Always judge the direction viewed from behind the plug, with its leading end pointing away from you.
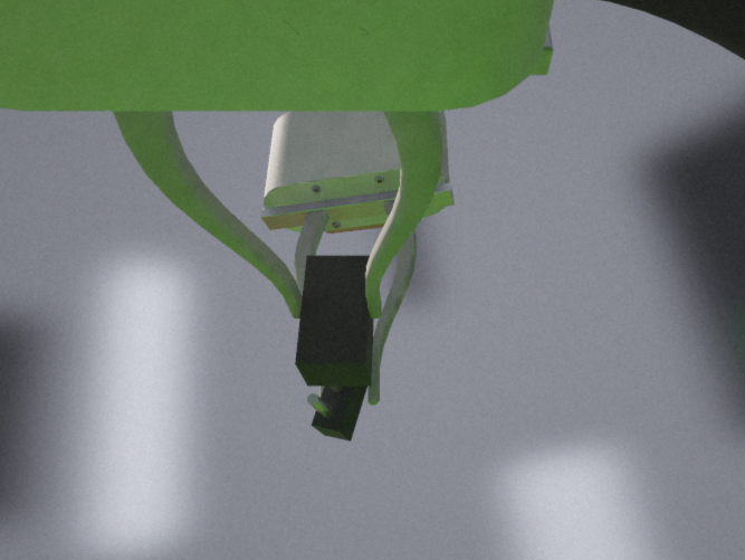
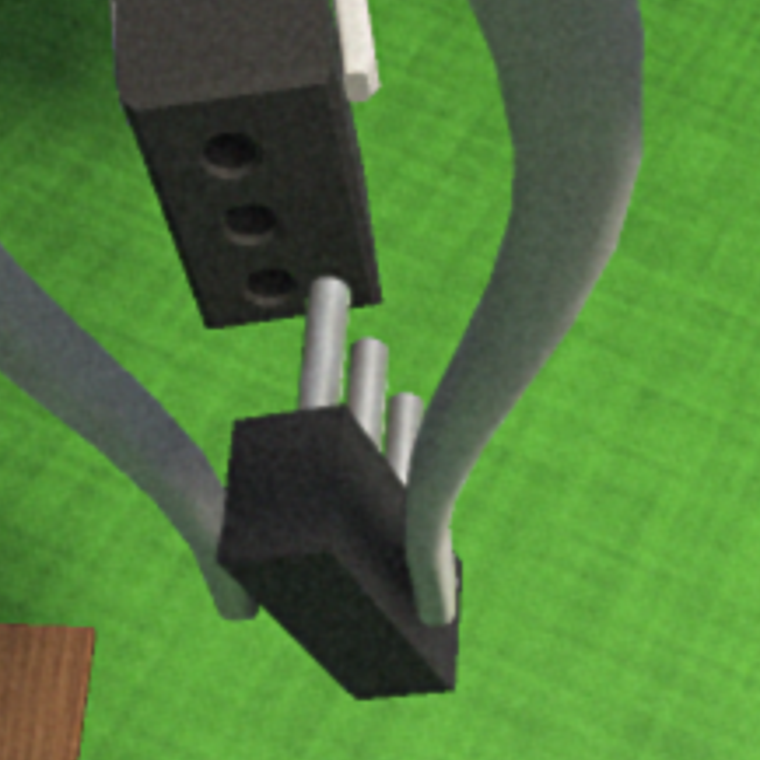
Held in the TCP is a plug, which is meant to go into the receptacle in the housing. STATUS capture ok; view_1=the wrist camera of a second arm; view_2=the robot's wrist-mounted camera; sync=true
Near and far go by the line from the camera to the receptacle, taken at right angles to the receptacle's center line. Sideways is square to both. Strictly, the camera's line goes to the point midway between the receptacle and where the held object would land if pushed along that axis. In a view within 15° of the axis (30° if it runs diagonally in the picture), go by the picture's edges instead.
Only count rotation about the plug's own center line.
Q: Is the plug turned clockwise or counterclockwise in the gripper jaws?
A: counterclockwise
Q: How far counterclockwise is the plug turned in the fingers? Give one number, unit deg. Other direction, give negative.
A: +16
